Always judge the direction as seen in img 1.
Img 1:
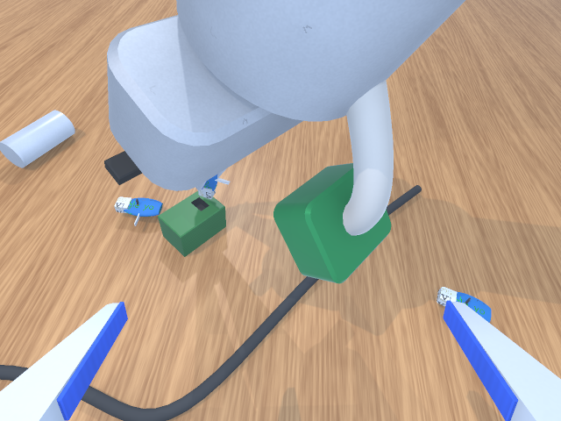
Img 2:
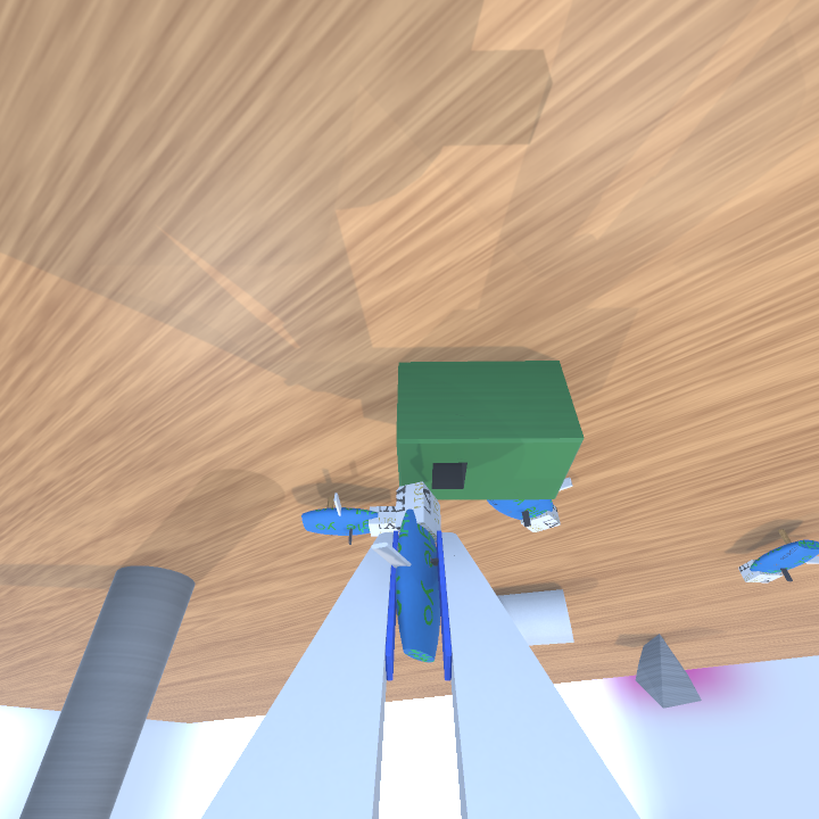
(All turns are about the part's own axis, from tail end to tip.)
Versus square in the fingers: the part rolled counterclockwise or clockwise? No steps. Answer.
counterclockwise
